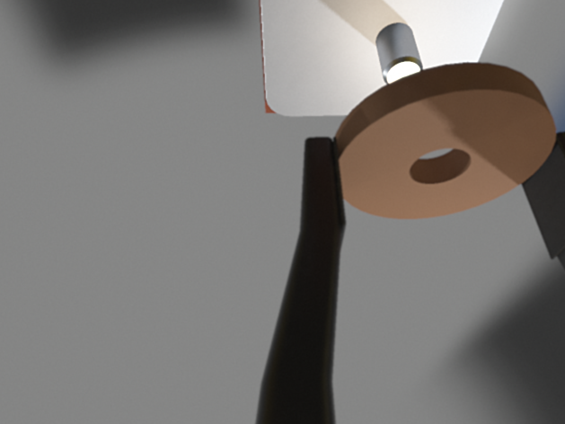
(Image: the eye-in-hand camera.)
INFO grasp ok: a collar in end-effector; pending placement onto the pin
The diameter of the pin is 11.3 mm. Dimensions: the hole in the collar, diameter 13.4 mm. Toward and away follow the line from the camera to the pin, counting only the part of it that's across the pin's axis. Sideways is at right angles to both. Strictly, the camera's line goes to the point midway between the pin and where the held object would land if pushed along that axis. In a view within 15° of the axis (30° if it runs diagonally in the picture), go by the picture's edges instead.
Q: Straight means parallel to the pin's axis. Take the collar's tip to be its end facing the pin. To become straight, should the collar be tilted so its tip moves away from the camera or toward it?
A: It should be tilted so its tip moves away from the camera.
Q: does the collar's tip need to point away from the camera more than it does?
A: yes
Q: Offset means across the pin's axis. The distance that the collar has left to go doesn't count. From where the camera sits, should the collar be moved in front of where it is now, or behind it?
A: behind
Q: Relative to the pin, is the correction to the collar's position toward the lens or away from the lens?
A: Away from the lens
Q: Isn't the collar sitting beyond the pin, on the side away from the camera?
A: No
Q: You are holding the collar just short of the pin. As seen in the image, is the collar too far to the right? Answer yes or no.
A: Yes
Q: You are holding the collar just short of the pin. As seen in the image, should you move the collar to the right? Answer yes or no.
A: No
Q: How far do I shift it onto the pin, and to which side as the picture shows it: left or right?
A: 2.7 mm to the left
